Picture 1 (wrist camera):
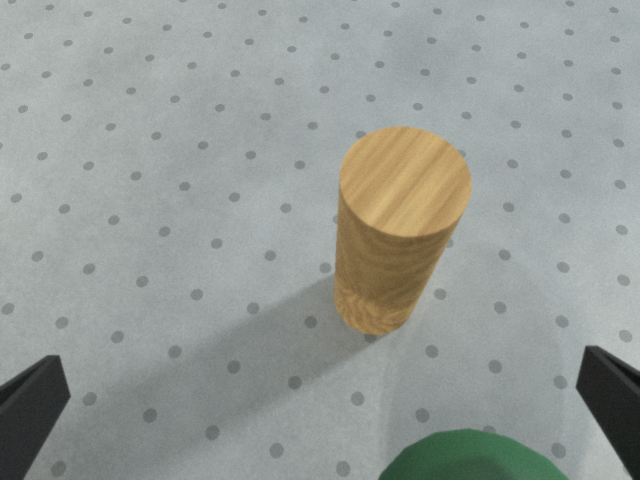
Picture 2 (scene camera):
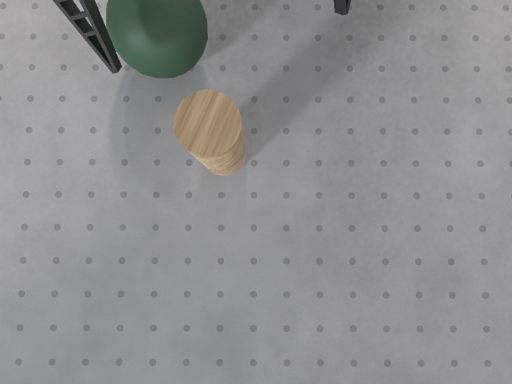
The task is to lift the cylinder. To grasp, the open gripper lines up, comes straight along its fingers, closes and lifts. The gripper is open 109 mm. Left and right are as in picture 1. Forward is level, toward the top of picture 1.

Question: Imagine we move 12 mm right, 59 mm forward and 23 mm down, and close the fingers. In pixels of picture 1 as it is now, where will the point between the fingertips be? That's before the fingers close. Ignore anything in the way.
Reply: [361, 192]

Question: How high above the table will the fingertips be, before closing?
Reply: 40 mm

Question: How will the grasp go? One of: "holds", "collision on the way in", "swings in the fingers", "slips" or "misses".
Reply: holds

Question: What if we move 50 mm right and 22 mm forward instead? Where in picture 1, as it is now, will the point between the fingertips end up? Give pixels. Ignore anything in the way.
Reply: [539, 273]
